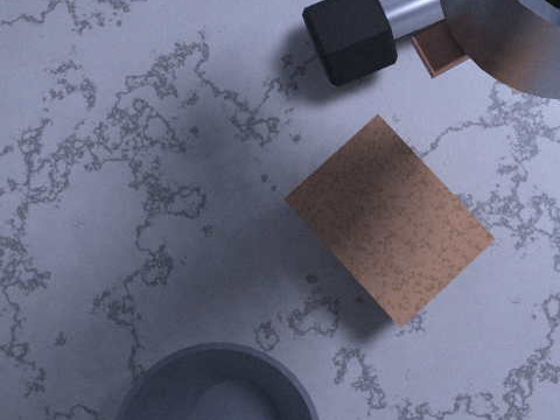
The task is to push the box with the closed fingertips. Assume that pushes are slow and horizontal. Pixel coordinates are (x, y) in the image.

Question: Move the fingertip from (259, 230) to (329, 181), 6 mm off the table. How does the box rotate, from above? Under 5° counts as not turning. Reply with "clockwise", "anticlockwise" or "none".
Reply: clockwise
